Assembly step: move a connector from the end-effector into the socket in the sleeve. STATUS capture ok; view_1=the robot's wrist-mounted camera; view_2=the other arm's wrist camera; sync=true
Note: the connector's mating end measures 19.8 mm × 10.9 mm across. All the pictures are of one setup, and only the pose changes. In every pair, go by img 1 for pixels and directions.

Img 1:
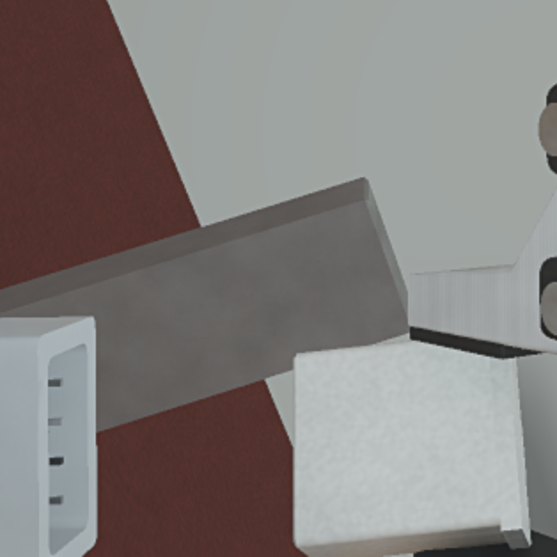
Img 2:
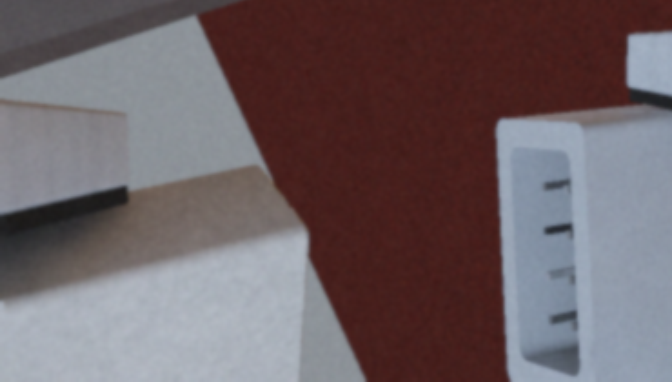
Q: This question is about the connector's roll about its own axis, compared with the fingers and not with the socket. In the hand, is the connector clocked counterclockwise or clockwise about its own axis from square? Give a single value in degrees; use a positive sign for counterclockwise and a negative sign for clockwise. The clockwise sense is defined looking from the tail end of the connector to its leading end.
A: -28.1
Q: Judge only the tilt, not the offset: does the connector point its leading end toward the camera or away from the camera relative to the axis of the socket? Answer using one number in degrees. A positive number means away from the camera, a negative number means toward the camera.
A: 2.5
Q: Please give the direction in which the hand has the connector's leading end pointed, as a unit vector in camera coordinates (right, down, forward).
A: [-0.99, 0.11, 0.01]
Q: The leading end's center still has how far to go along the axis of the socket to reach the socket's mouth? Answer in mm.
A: 25.5 mm

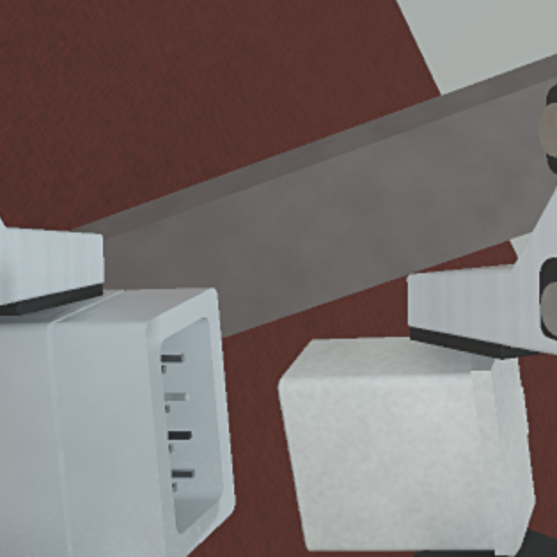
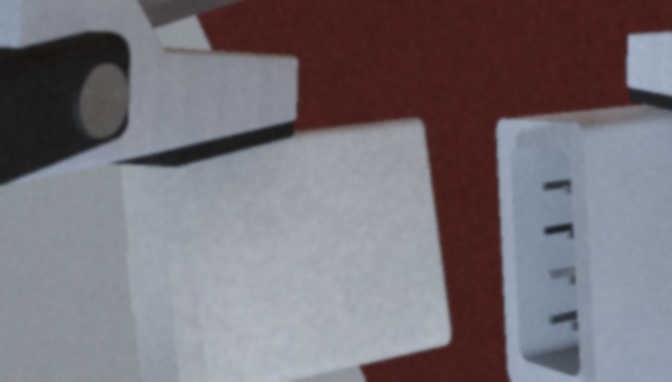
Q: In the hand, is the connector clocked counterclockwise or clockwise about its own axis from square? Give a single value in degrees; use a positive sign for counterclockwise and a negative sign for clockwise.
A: 15.3
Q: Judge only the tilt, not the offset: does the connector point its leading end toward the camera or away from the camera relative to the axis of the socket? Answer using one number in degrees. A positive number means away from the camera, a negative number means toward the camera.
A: 0.8
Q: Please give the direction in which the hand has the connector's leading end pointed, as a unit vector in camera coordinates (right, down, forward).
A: [-0.98, 0.06, 0.18]
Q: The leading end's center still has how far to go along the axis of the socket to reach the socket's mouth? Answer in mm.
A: 11.1 mm

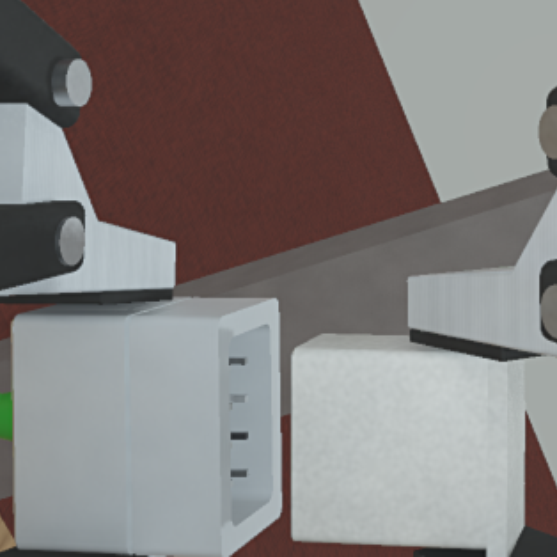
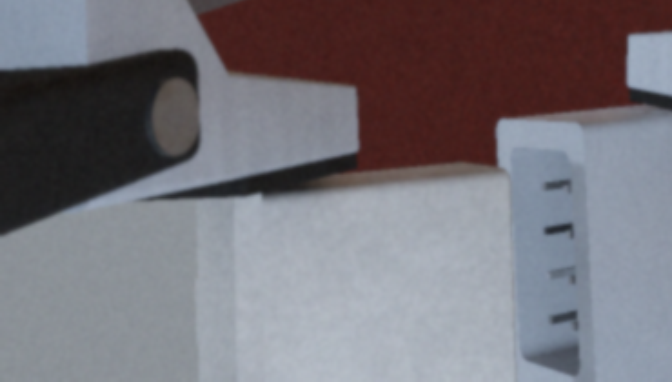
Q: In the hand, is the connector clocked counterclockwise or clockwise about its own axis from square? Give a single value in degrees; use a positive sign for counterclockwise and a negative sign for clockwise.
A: 0.0
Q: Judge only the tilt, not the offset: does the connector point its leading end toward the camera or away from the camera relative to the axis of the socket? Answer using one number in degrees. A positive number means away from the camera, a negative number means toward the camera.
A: -2.8
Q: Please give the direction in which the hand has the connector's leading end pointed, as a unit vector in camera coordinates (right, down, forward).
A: [-0.99, -0.01, 0.12]
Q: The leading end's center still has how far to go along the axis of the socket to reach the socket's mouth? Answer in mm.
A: 8.3 mm

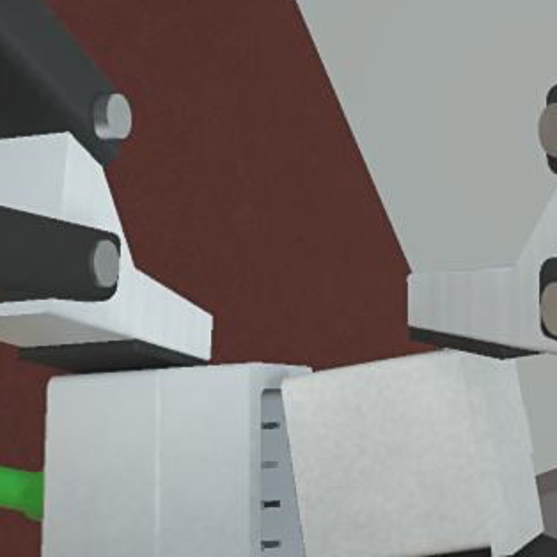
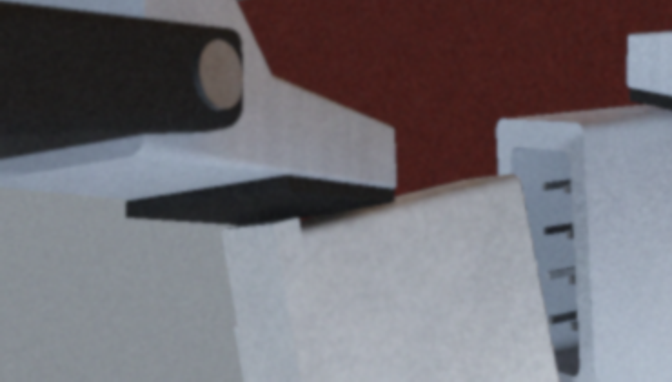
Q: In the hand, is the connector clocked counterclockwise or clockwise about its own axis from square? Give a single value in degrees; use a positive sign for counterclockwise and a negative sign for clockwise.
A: -5.5
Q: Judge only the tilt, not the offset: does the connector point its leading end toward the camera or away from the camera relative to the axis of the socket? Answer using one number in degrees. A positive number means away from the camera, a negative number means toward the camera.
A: 3.9
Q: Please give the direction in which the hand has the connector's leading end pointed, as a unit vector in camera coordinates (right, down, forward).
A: [-0.95, 0.20, 0.24]
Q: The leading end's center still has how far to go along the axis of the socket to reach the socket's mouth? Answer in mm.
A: 3.9 mm
